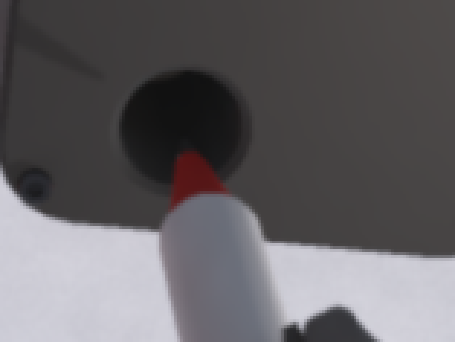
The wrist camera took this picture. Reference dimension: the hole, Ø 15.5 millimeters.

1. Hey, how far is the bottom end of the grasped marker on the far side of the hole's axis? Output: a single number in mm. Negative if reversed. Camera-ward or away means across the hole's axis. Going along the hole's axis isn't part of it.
-2
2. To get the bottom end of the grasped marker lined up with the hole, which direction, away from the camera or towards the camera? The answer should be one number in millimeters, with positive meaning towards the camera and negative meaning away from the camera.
-2
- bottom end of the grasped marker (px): [183, 142]
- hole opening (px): [181, 132]
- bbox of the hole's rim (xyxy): [119, 73, 243, 189]
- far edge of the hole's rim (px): [195, 186]
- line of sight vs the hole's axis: 25°
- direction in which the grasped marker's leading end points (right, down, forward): [-0.10, -0.58, 0.80]
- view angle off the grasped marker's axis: 26°
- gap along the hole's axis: 6 mm
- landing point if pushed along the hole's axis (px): [178, 121]
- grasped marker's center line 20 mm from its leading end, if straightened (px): [204, 219]
